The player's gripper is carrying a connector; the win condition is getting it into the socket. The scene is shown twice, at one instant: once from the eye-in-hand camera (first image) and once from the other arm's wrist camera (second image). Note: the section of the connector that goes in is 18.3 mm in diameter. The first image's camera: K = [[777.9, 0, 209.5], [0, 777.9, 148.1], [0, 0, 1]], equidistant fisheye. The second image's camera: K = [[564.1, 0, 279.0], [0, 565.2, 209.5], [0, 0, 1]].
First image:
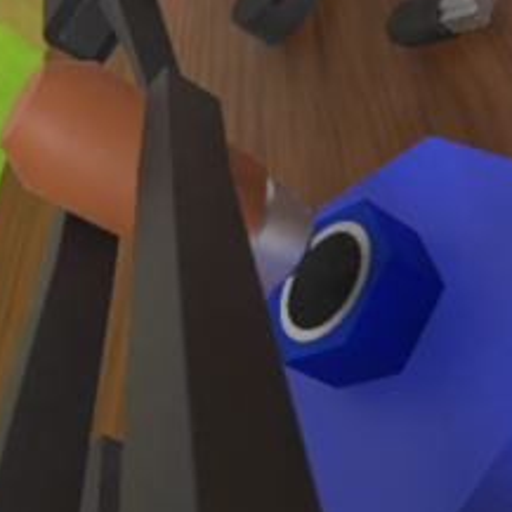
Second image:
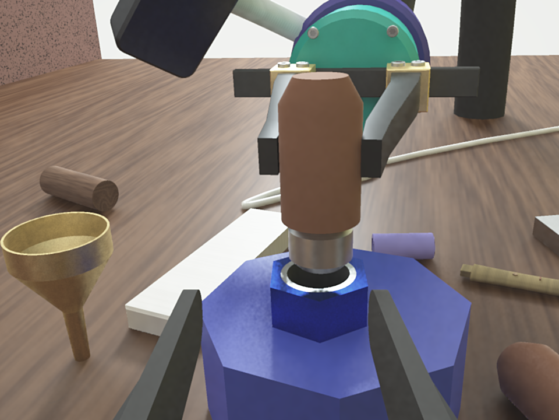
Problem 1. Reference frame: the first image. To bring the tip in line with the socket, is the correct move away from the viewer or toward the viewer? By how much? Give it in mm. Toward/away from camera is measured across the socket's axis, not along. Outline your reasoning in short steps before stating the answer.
The first image: tip at [289, 249], socket at [323, 280]
The second image: tip at [320, 263], socket at [318, 272]
Let g be the gap along the axis, d the offset away from the first image's camera, and s the offset downward in the first image
s ≈ -1.8 mm
In the first image it looks 7.9 mm out along the axis: 0.84 g + 0.54 d = 7.9
In the second image it looks 2.7 mm out along the axis: 0.88 g - 0.43 d + 0.22 s = 2.7
Solving: g = 6.1 mm, d = 5.2 mm
So: toward, 5.2 mm
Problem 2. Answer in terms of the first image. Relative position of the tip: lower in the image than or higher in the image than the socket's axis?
higher
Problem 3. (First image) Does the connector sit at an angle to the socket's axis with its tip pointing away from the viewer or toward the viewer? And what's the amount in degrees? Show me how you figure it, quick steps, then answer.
If it were straight, the connector would be seen about 60° from end-on
It's seen about 59° from end-on
Its tail end leans 60 - 59 = 1° toward the viewer, so its tip points away from the viewer
So: away, 1°
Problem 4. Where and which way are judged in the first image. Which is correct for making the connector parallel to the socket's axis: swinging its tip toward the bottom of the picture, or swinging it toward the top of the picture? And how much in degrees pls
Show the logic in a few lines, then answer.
Tip at [289, 249]
50 mm back along its center line: [37, 112]
If it were straight, that would be at [40, 105]
The difference has a component of 7.2 px toward the bottom of the picture
At about 6.54 px/mm, that's 7.2 / 6.54 = 1.1 mm
Its tail end leans asin(1.1 / 50) = 1° that way, so its tip points toward the top of the picture
So: down, 1°
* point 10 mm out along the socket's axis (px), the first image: [279, 255]
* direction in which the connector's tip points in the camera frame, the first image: [0.80, 0.46, 0.38]
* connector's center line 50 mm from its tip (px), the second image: [320, 87]
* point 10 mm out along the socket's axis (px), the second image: [317, 242]
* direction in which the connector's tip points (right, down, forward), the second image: [0.03, 0.94, 0.35]
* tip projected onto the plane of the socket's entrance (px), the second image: [320, 281]
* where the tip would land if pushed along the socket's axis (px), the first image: [314, 263]
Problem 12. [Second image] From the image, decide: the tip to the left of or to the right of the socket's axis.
right
